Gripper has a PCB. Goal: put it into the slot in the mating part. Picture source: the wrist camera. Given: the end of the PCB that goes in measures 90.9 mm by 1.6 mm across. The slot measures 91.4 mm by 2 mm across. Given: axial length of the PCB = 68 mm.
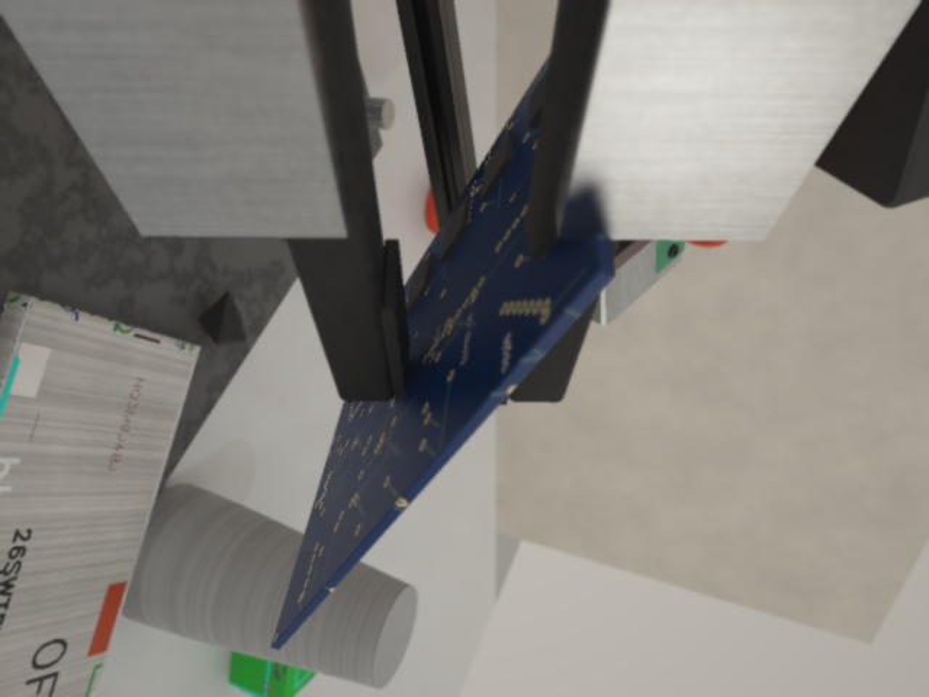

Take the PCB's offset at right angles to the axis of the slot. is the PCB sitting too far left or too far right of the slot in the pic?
too far left
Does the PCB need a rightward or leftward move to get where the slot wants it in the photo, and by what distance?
Rightward, 1.2 mm
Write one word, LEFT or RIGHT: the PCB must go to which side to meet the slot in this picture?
RIGHT
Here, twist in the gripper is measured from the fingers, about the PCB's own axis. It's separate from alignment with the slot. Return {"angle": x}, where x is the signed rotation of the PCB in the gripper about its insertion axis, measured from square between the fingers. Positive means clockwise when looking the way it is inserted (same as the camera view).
{"angle": 28}
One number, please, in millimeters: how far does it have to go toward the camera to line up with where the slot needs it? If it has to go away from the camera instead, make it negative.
-5.6 mm
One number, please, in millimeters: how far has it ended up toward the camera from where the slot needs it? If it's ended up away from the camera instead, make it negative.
+5.6 mm
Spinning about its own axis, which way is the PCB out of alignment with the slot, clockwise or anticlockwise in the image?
It's out clockwise.
